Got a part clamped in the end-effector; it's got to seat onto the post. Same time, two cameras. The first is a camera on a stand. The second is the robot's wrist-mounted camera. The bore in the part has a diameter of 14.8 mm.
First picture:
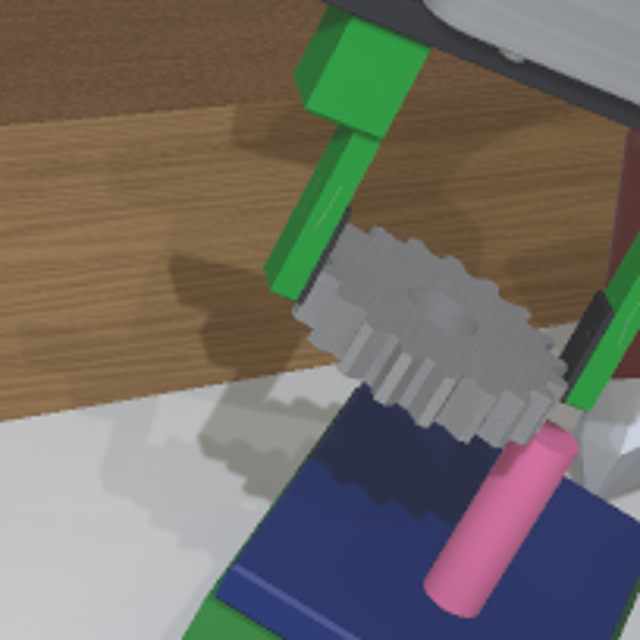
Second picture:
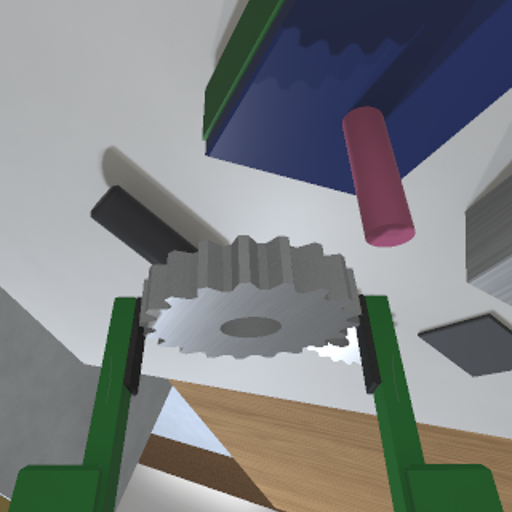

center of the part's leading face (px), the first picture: (414, 356)
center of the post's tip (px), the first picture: (550, 435)
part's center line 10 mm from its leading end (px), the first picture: (441, 313)
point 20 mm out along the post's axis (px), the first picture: (602, 350)
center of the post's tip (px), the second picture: (390, 235)
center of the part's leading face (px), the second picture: (248, 286)
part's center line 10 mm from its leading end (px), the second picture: (250, 325)
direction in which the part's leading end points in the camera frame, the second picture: [-0.03, -0.78, 0.63]
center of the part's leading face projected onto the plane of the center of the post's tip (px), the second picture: (248, 253)
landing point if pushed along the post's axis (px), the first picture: (391, 396)

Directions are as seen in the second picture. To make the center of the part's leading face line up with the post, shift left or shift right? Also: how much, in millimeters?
right, 37 mm

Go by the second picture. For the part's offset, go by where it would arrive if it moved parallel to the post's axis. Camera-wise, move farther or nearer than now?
Nearer

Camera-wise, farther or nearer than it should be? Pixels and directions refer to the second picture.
Farther

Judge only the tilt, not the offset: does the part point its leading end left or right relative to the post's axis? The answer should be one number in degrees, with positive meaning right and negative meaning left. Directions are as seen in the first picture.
-1
